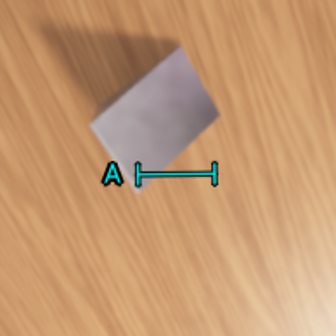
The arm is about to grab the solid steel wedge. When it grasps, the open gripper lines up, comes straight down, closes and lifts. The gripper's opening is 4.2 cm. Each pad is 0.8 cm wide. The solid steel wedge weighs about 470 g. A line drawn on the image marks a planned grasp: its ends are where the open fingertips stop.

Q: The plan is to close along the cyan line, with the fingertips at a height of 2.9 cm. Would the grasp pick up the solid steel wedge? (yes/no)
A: no
